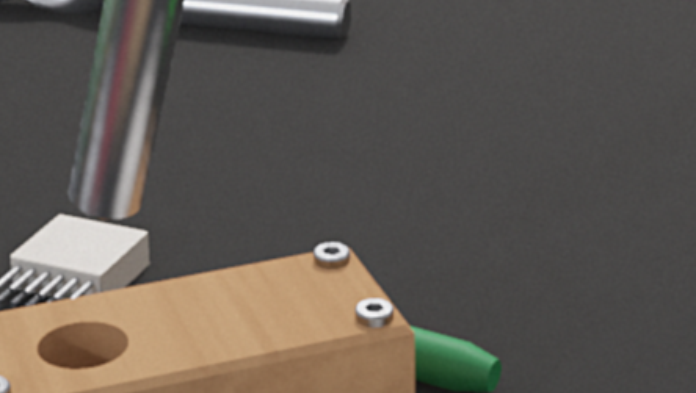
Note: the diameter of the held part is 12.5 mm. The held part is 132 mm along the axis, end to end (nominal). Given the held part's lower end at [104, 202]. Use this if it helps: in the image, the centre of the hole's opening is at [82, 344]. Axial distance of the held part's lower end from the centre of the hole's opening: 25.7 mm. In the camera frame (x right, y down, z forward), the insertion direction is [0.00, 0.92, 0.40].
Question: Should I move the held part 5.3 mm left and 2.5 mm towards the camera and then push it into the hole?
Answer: No. Tilt the held part's top 12° left and 9° away from the camera, pivoting on its leading end. Then make that move, and push it straight in.
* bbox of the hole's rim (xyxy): [36, 321, 128, 369]
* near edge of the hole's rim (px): [84, 368]
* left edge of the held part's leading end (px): [74, 200]
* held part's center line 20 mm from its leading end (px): [123, 103]
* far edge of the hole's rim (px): [81, 321]
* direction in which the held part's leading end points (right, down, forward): [-0.24, 0.85, 0.48]
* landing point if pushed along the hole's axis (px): [113, 334]
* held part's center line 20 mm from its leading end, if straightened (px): [96, 94]
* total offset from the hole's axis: 5.8 mm
